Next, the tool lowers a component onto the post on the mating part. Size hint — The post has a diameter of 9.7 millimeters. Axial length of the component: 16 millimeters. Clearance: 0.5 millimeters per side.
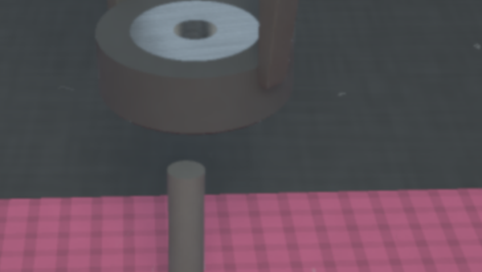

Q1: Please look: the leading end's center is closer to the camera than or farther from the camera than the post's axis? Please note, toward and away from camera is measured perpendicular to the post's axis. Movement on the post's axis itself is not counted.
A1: farther
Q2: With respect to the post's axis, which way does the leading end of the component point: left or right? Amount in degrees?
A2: right, 1 deg
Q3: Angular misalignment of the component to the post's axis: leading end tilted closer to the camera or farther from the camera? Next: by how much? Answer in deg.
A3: farther, 4 deg
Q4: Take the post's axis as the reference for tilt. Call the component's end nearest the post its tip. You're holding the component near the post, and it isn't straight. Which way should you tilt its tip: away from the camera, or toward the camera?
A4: toward
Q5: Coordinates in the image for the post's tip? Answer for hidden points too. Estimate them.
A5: (186, 169)
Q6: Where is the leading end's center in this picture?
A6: (196, 85)
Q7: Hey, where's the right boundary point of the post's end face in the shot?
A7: (204, 169)
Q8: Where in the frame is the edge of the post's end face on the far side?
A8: (186, 160)
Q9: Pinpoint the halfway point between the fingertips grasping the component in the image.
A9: (193, 51)
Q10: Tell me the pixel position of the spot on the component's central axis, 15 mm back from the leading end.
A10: (195, 31)
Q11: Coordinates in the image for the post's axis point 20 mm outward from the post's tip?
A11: (186, 100)
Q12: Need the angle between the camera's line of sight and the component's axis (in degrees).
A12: 61 deg
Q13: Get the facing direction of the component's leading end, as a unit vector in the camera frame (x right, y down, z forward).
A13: [0.00, 0.82, 0.57]
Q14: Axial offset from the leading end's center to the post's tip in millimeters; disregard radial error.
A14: 23.0 mm
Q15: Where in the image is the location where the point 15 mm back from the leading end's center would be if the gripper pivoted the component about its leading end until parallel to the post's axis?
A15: (196, 30)
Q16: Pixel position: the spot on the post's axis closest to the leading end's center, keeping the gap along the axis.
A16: (186, 89)
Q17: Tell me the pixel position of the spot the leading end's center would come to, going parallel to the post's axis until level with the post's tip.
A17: (195, 165)
